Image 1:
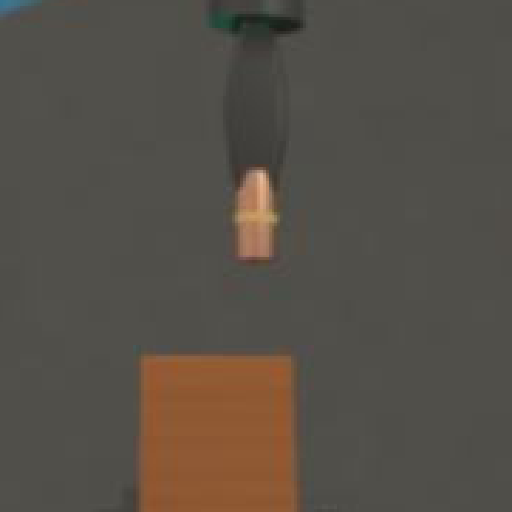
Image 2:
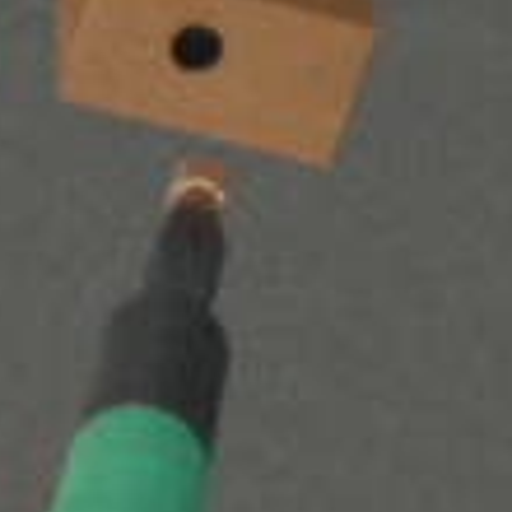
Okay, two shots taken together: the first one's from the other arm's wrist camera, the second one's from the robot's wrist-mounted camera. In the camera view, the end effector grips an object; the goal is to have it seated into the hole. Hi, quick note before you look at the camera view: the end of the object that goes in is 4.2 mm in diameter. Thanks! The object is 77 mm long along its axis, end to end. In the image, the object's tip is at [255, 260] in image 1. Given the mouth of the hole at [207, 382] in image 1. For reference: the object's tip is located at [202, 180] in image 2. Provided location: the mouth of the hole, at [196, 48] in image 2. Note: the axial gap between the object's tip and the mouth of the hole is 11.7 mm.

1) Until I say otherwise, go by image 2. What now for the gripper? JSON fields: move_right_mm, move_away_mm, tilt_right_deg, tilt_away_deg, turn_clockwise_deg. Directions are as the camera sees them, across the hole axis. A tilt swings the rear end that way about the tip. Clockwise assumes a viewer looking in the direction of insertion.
{"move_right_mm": 0.7, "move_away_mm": -4.9, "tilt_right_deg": 10, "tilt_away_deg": 3, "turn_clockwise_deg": 0}
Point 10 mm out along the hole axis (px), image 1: [206, 274]
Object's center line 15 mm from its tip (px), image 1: [256, 107]
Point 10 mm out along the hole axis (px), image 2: [203, 112]
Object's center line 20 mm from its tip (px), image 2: [170, 324]
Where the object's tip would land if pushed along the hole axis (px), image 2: [193, 102]
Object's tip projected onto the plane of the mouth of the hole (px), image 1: [258, 385]

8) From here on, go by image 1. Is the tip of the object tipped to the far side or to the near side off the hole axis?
Far side

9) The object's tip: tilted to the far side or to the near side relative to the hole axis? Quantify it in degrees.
10° to the far side
